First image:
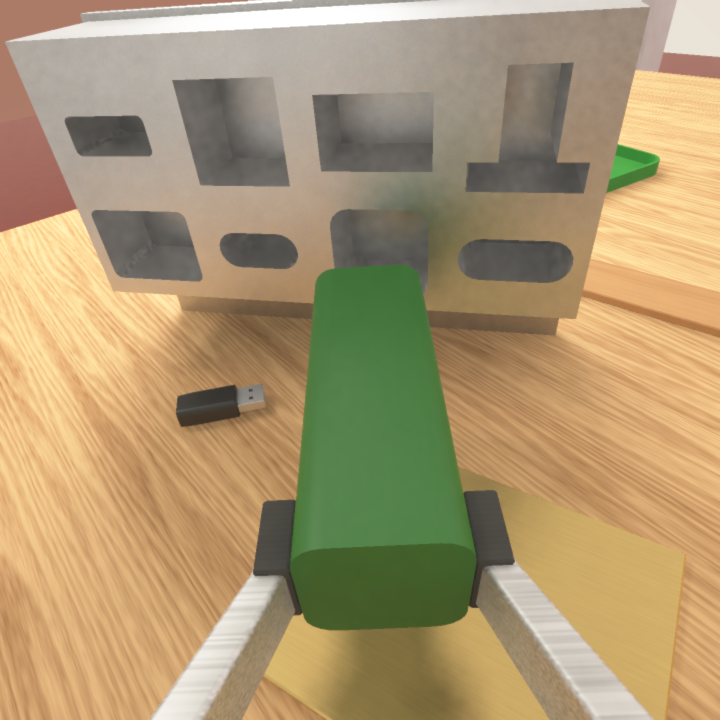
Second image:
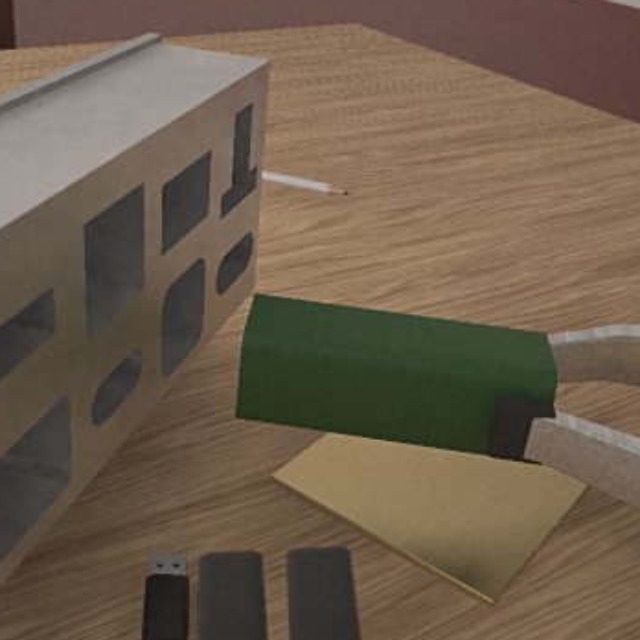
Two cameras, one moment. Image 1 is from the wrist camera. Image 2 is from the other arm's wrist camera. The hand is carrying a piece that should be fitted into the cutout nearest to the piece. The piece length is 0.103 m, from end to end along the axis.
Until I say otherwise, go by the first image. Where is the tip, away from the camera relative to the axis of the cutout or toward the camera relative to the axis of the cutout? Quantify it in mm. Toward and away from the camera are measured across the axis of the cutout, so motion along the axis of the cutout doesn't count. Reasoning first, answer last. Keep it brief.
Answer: The first image: tip at [369, 311], cutout at [379, 256]
The second image: tip at [245, 354], cutout at [183, 317]
Let g be the gap along the axis, d the offset away from the first image's camera, and s the offset to the right in the first image
s ≈ 3.3 mm
In the first image it looks 19.7 mm out along the axis: 0.5 g + 0.86 d - 0.01 s = 19.7
In the second image it looks 24.7 mm out along the axis: 0.94 g + 0.07 d + 0.34 s = 24.7
Solving: g = 24.4 mm, d = 8.7 mm
=> Away, 8.7 mm
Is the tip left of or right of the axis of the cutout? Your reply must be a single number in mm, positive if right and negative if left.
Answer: 3.3
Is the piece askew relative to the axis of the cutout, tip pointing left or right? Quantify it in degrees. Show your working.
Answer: Tip at [369, 311]
50 mm back along its center line: [374, 410]
If it were straight, that would be at [335, 407]
The difference has a component of 37.3 px right
At about 3.43 px/mm, that's 37.3 / 3.43 = 10.9 mm
Its rear end leans asin(10.9 / 50) = 13° that way, so its tip points left
=> Left, 13 deg
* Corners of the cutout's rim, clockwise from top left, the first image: [327, 208], [429, 210], [427, 299], [337, 294]
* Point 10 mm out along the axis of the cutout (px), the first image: [374, 268]
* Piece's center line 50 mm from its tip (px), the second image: [385, 374]
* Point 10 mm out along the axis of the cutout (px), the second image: [209, 323]
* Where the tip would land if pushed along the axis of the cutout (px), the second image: [183, 339]
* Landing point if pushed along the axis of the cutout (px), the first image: [381, 276]
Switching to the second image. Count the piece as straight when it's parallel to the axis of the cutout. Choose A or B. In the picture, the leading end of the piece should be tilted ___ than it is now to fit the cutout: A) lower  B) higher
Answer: B
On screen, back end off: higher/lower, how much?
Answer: Higher, 6°
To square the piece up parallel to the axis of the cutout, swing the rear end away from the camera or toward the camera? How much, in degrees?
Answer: Toward, 12 deg
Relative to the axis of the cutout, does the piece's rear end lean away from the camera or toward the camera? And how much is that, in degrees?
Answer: Away, 12 deg
